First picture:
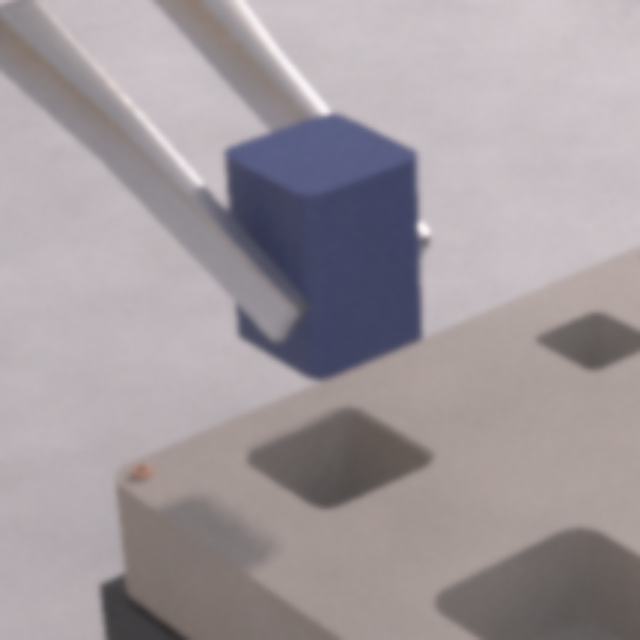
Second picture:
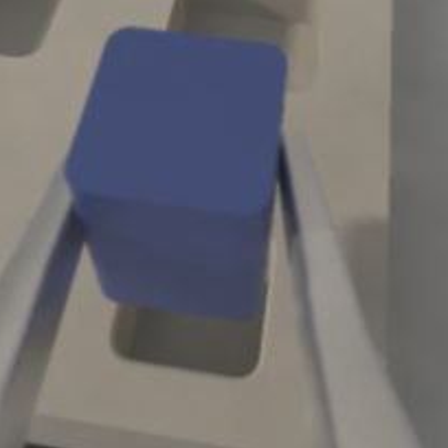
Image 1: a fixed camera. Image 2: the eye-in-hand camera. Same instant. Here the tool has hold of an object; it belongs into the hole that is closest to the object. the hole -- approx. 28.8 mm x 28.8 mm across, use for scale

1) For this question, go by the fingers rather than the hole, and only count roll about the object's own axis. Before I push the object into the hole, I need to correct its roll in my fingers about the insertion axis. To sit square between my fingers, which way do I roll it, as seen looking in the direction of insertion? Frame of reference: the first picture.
Counterclockwise

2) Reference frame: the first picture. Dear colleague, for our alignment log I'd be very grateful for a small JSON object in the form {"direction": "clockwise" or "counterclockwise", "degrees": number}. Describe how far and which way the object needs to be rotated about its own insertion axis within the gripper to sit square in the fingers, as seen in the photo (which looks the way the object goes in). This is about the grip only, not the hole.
{"direction": "counterclockwise", "degrees": 9}

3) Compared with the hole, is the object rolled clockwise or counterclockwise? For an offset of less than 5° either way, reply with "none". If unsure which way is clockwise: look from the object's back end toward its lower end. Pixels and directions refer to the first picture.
none
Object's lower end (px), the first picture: [330, 334]
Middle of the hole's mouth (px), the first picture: [337, 456]
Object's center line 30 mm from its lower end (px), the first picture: [322, 195]
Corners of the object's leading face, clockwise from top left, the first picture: [229, 332], [342, 287], [431, 336], [317, 384]
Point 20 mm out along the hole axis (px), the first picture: [332, 369]
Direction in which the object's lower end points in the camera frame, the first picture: [0.01, 0.86, 0.52]
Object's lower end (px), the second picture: [192, 231]
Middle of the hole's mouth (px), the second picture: [196, 291]
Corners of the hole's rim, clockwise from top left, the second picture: [143, 214], [274, 234], [257, 380], [108, 355]
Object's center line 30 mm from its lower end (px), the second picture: [184, 143]
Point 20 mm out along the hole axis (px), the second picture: [193, 249]
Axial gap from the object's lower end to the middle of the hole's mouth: 28 mm
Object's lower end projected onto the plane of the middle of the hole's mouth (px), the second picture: [196, 291]
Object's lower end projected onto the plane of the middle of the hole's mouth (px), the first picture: [336, 456]
